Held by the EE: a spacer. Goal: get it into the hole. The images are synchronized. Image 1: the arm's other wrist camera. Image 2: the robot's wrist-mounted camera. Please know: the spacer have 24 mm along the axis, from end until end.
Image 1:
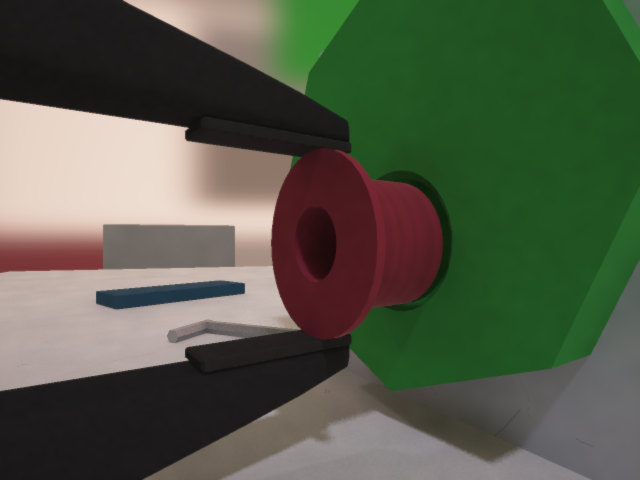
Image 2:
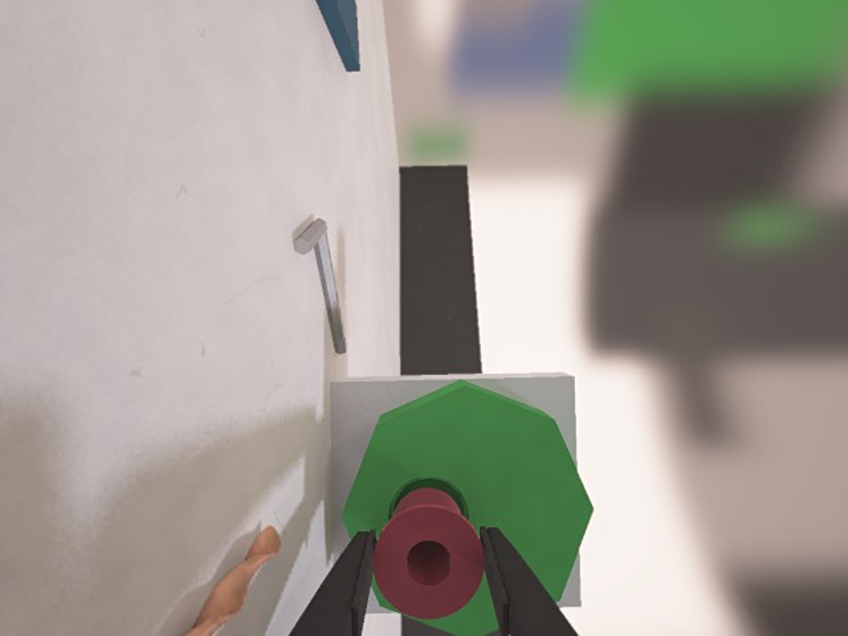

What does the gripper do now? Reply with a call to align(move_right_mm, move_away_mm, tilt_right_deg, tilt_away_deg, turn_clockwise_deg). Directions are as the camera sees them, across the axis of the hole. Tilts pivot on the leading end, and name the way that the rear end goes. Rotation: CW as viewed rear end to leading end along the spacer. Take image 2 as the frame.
align(0.6, -1.5, 0, 0, 0)
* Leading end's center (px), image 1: (393, 243)
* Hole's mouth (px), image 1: (394, 240)
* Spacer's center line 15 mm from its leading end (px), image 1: (347, 243)
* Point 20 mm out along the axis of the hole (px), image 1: (332, 240)
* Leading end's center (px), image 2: (427, 522)
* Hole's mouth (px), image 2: (428, 516)
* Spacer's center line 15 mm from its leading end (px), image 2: (428, 545)
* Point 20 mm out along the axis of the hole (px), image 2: (429, 547)
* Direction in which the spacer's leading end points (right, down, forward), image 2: [-0.01, 0.01, 1.00]
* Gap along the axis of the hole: 1.7 mm
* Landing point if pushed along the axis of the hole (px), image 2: (427, 520)
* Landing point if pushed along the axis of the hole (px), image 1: (398, 243)
